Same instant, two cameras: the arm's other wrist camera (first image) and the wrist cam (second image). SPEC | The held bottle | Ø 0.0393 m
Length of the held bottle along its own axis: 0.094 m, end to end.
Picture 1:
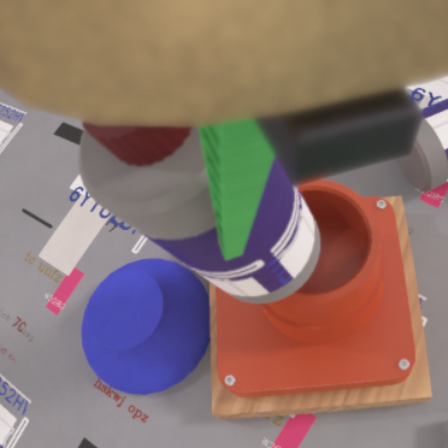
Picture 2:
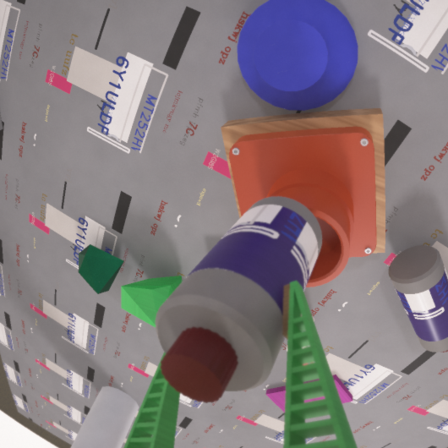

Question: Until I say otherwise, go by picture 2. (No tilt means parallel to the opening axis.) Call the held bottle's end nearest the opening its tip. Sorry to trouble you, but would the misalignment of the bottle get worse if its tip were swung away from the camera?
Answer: Yes
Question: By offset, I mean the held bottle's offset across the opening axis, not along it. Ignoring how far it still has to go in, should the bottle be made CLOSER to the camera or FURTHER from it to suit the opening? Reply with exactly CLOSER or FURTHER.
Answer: FURTHER
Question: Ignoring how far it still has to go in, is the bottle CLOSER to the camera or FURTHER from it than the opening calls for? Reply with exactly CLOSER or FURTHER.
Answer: CLOSER
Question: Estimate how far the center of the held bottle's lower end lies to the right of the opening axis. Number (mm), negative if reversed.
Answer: -10.9
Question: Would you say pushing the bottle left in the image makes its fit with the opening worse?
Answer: Yes
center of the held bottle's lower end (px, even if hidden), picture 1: [264, 248]
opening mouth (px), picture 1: [309, 238]
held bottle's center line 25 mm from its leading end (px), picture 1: [241, 222]
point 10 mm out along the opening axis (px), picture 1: [306, 225]
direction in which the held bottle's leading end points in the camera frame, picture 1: [0.30, 0.17, 0.94]
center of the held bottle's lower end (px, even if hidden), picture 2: [282, 233]
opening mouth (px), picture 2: [300, 249]
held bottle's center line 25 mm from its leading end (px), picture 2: [266, 259]
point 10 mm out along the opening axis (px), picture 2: [298, 261]
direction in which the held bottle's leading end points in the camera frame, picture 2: [0.24, -0.43, 0.87]
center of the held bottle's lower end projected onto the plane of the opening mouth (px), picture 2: [285, 224]
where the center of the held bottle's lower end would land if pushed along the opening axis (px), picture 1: [268, 258]
